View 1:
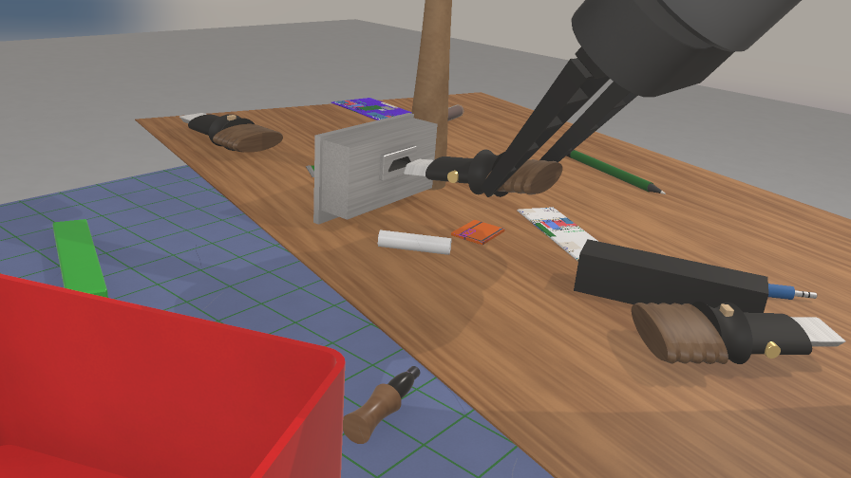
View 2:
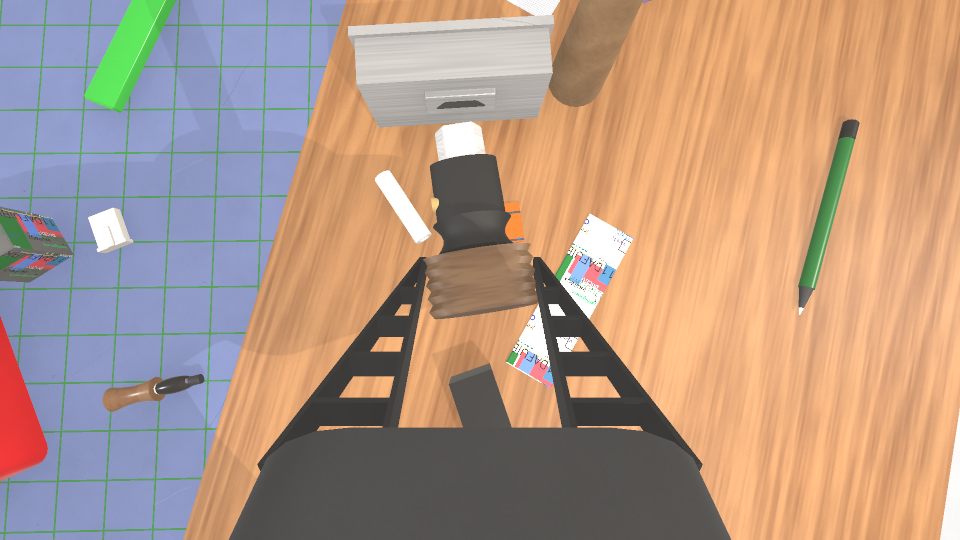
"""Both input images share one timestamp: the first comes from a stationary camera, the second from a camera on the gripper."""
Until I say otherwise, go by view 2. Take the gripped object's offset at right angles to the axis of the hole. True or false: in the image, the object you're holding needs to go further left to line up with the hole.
False
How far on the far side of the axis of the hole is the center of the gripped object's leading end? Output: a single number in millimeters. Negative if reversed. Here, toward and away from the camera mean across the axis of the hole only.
-2.1
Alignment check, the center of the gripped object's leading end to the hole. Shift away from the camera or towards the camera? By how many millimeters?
Away, 2.1 mm
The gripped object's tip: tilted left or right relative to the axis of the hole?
Left
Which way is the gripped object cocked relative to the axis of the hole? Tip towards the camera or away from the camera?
Away
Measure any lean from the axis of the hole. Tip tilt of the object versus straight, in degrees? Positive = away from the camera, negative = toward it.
+9°
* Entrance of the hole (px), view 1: (400, 163)
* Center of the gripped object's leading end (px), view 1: (413, 165)
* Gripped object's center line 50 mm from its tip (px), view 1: (479, 171)
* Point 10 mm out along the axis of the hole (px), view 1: (411, 166)
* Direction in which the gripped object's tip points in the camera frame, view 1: [-0.84, -0.13, 0.52]
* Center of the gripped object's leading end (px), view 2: (457, 126)
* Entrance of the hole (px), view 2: (460, 104)
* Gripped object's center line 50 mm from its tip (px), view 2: (471, 217)
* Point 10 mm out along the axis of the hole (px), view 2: (462, 122)
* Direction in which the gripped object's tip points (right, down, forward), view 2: [-0.15, -0.96, 0.23]
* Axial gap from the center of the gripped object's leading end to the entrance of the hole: 12.8 mm
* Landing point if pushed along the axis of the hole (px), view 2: (455, 102)
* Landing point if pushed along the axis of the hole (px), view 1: (398, 161)
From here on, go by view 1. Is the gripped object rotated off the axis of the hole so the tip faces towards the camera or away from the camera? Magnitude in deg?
Towards, 1 degree
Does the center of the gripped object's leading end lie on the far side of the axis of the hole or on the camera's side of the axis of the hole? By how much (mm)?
Camera's side, 3.2 mm
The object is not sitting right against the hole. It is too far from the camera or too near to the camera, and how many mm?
Too near to the camera, by 3.2 mm.
